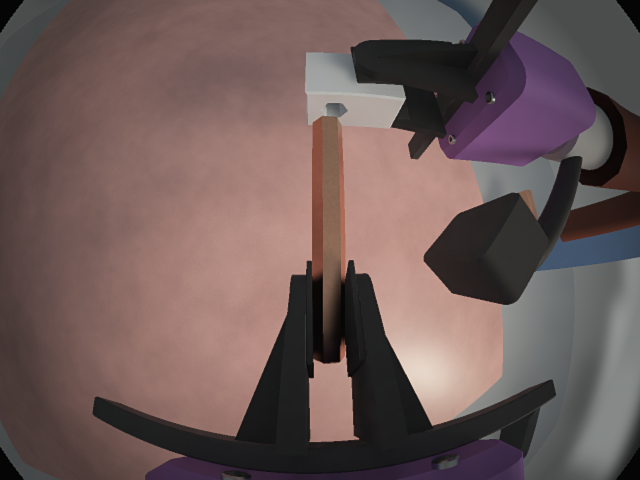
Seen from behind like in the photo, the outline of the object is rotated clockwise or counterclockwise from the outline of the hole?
clockwise
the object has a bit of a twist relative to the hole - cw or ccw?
cw
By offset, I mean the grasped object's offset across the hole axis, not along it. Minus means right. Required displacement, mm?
-3 mm
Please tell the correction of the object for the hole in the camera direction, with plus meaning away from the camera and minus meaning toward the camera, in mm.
+4 mm
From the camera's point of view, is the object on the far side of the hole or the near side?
The near side
